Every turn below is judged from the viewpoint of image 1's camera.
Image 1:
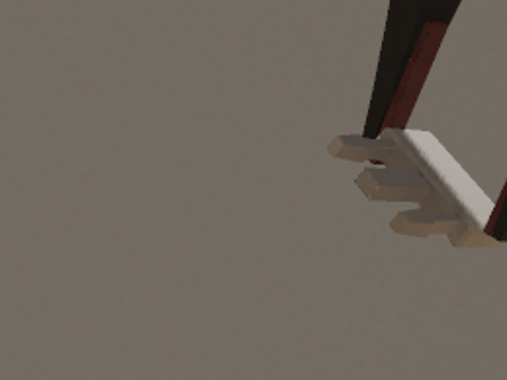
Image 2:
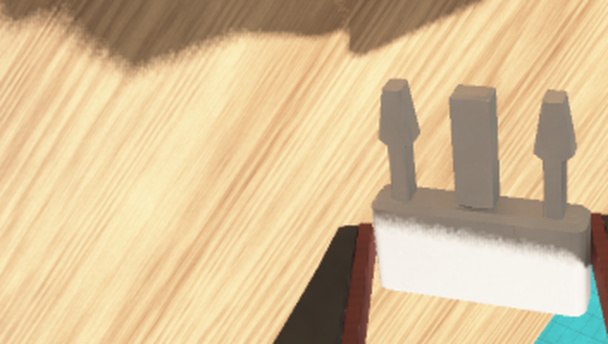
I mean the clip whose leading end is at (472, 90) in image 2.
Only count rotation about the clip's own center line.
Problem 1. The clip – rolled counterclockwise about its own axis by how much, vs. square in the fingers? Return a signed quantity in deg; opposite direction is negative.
-17
